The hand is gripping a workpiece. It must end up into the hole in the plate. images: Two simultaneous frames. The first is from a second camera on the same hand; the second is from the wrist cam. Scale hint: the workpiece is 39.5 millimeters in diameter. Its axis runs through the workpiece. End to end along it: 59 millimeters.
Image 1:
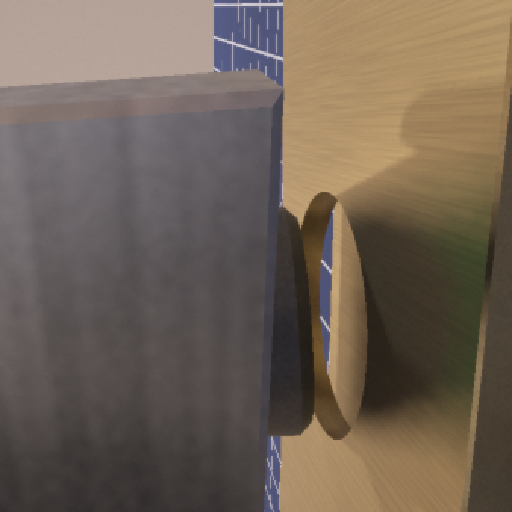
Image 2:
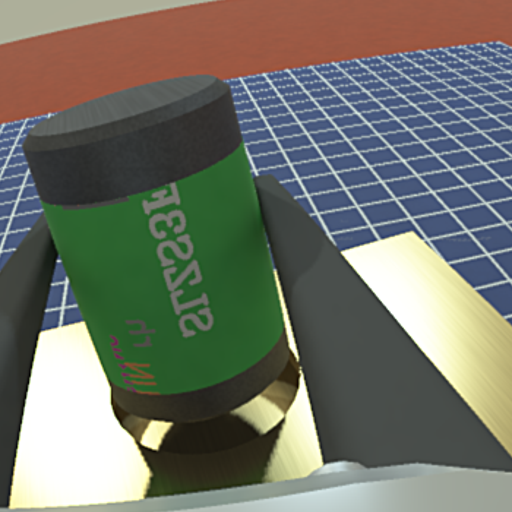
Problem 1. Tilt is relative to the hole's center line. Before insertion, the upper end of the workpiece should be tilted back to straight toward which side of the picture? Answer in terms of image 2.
Right
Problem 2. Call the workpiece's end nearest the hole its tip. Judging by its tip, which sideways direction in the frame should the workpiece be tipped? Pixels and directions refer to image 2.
Left
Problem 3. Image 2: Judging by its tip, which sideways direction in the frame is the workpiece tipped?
Right
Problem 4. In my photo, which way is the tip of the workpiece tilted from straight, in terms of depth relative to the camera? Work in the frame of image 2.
Toward the camera
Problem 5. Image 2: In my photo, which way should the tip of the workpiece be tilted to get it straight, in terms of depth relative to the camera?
Away from the camera
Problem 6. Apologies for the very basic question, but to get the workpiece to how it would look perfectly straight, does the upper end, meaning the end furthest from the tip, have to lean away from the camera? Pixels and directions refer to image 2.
No
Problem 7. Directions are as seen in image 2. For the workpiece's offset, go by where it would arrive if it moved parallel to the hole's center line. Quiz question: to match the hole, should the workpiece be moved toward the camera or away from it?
Away from it
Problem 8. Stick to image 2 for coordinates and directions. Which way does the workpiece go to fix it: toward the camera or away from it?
Away from the camera, 1 mm.
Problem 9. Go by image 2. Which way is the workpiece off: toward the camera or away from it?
Toward the camera, 1 mm.
